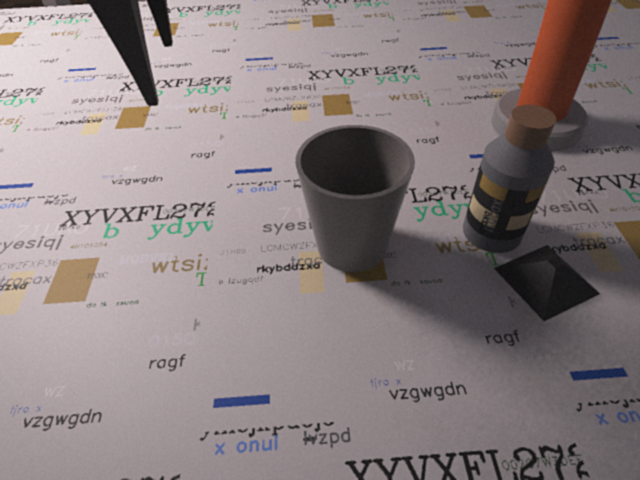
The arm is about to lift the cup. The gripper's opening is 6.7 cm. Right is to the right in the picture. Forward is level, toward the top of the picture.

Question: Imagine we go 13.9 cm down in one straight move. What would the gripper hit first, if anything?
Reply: Nothing
